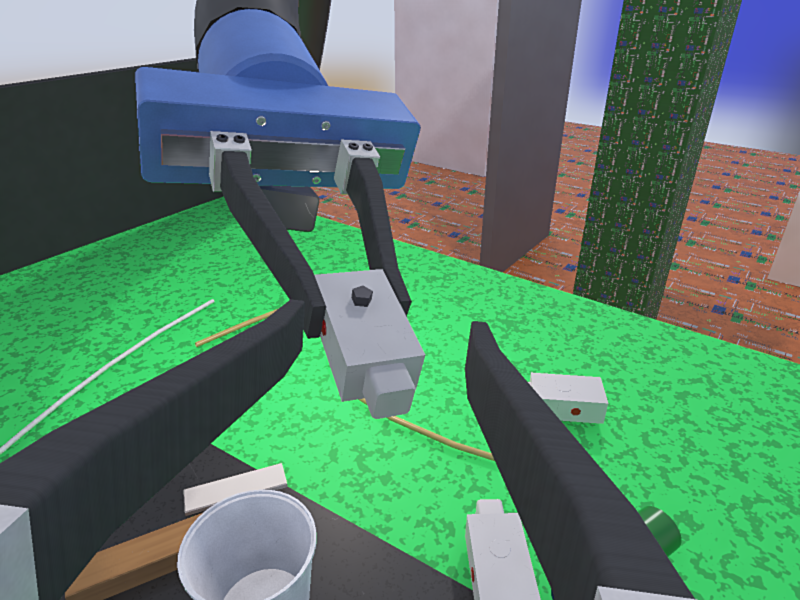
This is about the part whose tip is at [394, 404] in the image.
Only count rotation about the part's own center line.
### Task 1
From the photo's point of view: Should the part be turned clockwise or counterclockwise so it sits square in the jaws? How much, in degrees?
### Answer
clockwise, 4°
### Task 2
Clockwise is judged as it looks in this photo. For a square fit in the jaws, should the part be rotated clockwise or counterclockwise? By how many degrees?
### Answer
clockwise, 4°
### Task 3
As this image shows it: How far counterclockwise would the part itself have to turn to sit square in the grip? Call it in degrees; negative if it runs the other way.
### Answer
-4
